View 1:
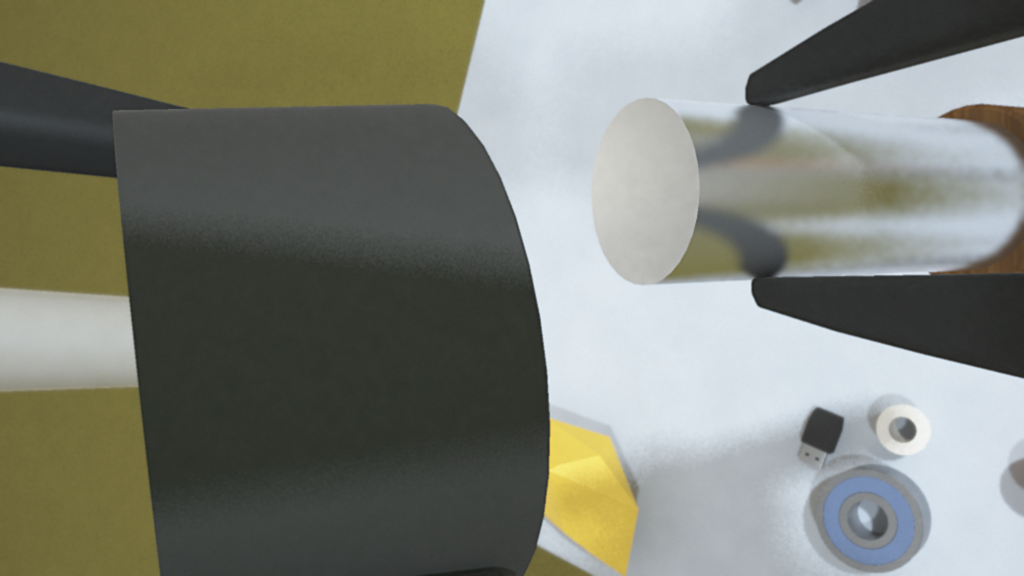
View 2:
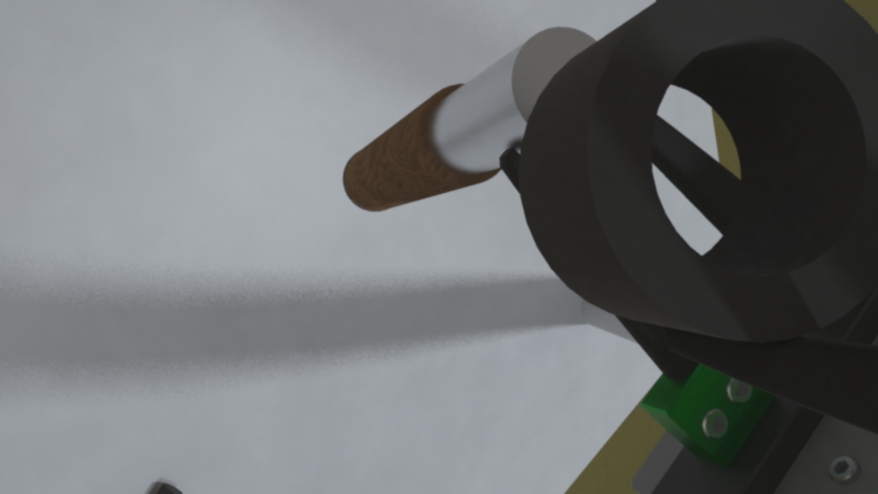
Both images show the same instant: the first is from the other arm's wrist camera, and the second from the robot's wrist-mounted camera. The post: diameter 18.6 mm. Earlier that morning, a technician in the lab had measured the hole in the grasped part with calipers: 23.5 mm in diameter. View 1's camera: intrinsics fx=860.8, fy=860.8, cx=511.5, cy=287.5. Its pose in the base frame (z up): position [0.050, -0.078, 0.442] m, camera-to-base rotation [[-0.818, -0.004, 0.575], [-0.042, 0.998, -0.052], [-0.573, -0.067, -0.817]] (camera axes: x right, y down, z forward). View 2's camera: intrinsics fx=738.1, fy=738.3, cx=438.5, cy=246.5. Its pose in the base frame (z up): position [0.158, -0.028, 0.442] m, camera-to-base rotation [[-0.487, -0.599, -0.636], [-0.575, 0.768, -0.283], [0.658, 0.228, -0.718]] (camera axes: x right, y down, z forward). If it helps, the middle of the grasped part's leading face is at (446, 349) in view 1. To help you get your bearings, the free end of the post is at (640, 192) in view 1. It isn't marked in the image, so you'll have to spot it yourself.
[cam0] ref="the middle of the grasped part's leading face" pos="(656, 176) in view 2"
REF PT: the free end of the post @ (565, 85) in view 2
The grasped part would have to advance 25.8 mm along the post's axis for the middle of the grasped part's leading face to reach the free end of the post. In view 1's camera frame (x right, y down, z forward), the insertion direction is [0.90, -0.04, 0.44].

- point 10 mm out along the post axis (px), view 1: (552, 191)
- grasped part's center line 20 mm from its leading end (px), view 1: (162, 388)
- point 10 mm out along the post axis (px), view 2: (596, 69)
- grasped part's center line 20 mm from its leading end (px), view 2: (755, 156)
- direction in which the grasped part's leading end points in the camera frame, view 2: [-0.20, 0.00, 0.98]
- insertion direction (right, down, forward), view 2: [-0.28, 0.01, 0.96]
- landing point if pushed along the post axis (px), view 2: (564, 193)
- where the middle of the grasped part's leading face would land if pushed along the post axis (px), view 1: (717, 328)

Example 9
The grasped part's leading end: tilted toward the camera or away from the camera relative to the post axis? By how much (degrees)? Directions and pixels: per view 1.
toward, 3°

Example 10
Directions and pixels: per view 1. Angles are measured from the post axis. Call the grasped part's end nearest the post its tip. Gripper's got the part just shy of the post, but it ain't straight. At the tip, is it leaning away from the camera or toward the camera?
Toward

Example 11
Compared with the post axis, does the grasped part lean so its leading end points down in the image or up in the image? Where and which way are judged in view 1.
up

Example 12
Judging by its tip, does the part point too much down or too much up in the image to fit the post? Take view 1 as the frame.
up

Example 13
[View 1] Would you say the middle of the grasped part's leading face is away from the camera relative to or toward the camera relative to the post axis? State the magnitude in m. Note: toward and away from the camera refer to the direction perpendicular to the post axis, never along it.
toward, 0.0113 m

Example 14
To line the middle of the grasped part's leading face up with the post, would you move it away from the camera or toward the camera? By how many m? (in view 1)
away, 0.0113 m
